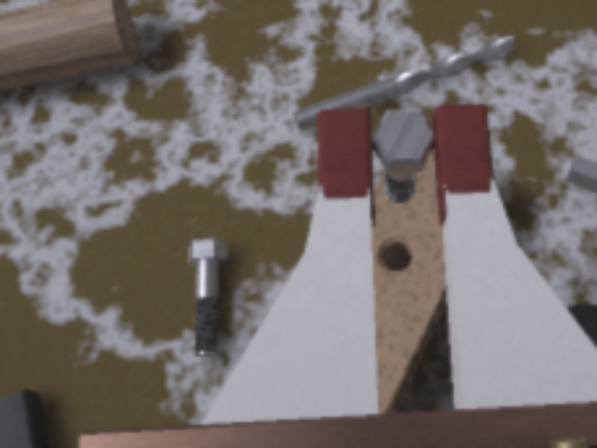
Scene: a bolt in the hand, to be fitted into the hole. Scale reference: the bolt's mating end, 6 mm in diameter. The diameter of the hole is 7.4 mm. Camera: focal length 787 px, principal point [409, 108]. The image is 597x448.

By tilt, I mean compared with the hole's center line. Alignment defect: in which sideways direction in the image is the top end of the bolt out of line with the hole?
Right
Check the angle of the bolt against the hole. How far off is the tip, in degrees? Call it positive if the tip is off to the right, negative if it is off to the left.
-3.1°
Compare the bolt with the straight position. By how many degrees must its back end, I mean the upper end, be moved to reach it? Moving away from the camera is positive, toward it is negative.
+4.5°
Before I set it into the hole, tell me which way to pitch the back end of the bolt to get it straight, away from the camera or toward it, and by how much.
Away from the camera by 4.5°
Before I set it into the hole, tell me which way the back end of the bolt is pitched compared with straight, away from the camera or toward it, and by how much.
Toward the camera by 4.5°
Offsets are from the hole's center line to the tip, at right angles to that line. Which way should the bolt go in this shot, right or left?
It should go left.
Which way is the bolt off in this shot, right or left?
It's off to the right.
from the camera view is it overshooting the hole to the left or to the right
to the right
